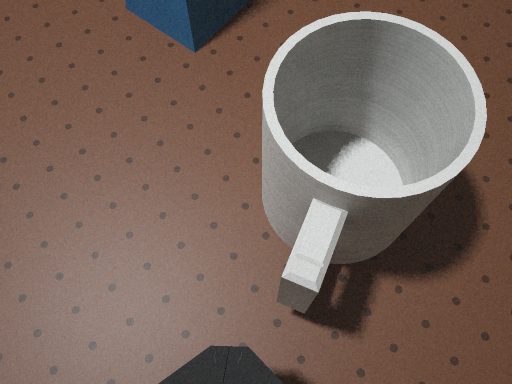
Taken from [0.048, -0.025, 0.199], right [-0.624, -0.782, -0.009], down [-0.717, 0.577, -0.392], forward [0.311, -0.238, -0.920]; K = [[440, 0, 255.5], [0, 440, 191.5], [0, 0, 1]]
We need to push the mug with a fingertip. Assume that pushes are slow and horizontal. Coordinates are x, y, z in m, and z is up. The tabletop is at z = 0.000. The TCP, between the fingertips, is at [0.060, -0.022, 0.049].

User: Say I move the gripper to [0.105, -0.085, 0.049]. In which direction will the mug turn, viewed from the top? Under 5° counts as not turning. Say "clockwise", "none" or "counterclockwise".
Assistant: clockwise

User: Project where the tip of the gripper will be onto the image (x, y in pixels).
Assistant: [288, 147]

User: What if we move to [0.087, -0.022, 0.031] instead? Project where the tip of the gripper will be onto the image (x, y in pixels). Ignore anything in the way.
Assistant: [189, 297]

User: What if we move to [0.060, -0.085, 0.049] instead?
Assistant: [372, 235]

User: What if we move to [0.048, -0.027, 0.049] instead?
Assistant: [265, 372]

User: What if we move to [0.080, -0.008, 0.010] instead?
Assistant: [179, 340]

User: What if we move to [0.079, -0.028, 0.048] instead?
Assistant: [211, 295]
